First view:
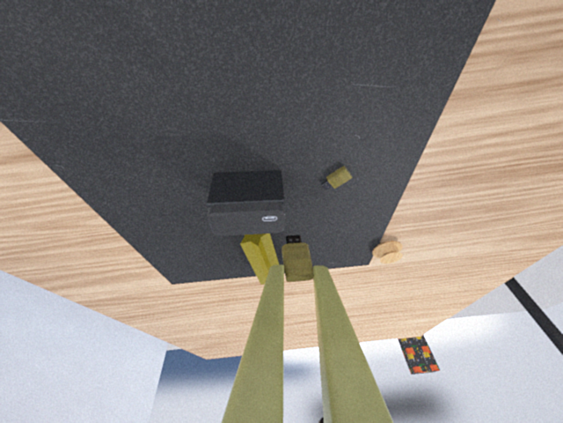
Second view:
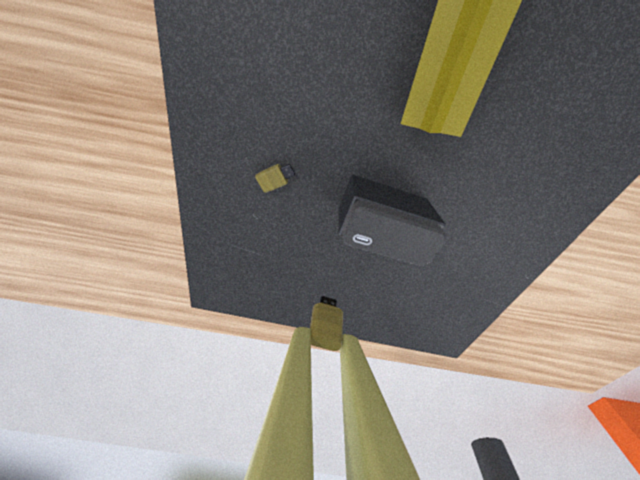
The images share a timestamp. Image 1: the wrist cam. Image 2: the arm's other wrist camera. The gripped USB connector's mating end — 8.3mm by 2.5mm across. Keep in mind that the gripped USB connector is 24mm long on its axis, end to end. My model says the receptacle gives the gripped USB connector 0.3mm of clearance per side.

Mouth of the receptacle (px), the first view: (269, 218)
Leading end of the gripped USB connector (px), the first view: (293, 236)
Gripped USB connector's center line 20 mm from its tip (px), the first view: (298, 269)
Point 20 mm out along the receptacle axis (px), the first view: (270, 242)
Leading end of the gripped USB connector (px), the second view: (328, 298)
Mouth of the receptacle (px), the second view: (362, 239)
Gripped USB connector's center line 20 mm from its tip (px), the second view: (325, 334)
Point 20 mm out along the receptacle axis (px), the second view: (365, 262)
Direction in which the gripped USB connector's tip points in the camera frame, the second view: [0.09, -0.55, 0.83]
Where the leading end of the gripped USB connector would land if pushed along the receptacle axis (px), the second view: (330, 260)
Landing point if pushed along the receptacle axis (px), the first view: (287, 197)
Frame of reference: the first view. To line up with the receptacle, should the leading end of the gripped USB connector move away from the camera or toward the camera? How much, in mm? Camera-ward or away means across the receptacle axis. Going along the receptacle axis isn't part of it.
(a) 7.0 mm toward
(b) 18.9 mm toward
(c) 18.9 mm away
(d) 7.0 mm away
c
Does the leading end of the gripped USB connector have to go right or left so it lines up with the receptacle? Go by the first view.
Left
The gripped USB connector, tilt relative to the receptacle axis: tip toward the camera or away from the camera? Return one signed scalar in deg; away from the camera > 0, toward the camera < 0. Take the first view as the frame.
-0.1
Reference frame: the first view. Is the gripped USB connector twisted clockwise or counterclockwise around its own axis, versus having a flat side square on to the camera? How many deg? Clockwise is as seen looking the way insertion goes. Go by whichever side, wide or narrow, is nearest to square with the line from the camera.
Hard to tell from this view: probably between 17.0° clockwise and 14.0° counterclockwise. A closer look or another angle would help.
